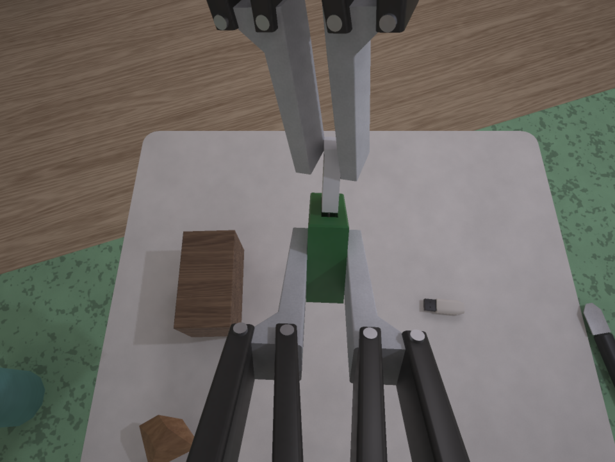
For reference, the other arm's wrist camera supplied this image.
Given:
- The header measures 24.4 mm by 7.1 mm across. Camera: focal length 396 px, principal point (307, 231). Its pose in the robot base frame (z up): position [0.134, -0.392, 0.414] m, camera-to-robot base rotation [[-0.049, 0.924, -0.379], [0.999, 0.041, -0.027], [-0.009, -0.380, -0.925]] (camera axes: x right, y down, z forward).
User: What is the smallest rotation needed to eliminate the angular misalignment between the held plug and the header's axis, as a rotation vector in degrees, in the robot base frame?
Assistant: [0, 0, 0]
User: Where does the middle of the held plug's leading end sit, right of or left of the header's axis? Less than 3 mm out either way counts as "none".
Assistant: none
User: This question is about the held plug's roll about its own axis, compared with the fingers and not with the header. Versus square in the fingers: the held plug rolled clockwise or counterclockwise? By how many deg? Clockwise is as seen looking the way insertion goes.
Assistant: counterclockwise, 21°
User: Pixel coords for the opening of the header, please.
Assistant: (329, 206)
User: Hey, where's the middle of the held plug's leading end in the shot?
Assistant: (329, 203)
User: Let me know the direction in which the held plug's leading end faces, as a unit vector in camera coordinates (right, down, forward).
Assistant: [-0.03, 0.91, 0.41]
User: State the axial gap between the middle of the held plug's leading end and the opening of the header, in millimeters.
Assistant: 1.7 mm
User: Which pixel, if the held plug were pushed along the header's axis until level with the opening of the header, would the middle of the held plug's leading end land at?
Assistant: (329, 206)
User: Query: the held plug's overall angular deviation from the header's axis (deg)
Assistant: 0°
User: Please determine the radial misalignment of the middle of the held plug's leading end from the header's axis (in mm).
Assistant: 0.2 mm
